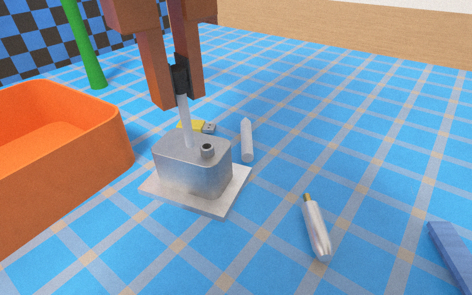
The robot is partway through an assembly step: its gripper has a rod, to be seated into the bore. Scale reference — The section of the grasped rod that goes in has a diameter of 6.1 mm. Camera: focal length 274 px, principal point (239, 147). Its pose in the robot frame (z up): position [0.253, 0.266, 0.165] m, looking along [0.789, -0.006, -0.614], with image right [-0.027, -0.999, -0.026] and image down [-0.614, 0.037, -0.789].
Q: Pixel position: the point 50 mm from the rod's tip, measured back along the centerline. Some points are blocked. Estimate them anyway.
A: (178, 80)

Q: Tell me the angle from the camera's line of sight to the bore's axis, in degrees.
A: 52.8 degrees

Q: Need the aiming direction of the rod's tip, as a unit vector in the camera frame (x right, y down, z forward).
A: [0.00, 0.70, 0.72]

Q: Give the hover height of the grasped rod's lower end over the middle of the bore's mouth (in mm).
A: 4.1 mm

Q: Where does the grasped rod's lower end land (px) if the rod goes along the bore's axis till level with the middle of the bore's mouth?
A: (191, 150)

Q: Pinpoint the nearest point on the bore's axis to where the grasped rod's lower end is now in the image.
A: (206, 141)

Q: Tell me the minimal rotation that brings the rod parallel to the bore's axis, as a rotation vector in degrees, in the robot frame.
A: [-1, 8, 0]

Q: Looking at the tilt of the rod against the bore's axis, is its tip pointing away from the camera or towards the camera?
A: Away

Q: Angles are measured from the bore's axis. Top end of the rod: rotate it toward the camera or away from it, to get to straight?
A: Away

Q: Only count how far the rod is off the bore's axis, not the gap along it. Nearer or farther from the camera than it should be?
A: nearer

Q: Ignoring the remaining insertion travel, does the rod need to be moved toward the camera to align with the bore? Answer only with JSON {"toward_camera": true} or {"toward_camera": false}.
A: {"toward_camera": false}

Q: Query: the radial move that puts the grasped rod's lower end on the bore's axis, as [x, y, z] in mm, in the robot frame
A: [4.1, -10.2, 0.0]

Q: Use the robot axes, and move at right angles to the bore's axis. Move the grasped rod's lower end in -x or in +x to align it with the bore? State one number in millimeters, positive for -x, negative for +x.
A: -4.1

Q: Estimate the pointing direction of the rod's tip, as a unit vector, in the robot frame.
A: [0.14, 0.02, -0.99]
